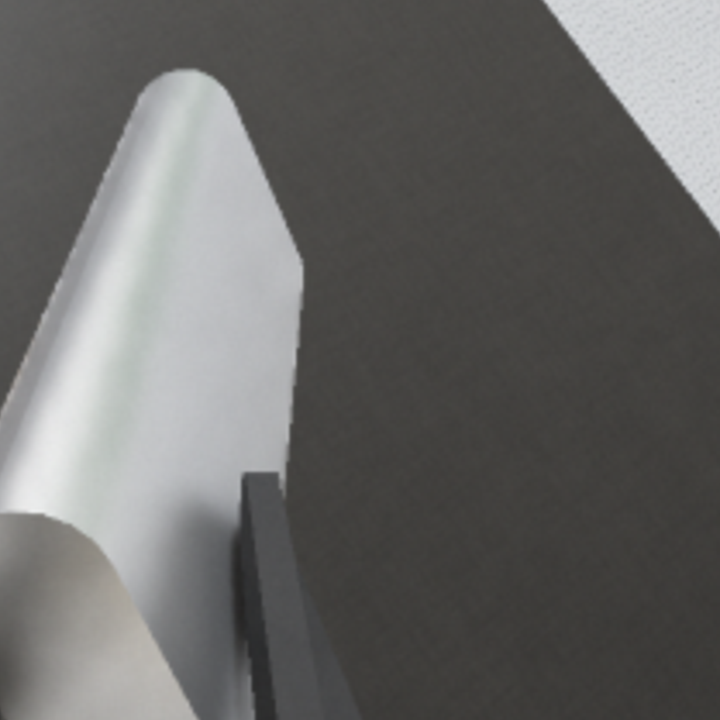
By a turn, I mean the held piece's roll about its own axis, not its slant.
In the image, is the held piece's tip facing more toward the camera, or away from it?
Away

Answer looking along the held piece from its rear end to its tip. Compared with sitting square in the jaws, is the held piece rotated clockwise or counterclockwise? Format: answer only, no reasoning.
Counterclockwise

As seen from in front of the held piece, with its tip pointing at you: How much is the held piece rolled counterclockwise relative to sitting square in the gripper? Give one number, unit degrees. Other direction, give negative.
-25.4

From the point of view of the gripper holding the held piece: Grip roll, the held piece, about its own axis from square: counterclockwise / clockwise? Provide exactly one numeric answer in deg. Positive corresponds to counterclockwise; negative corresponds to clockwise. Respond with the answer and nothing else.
25.4
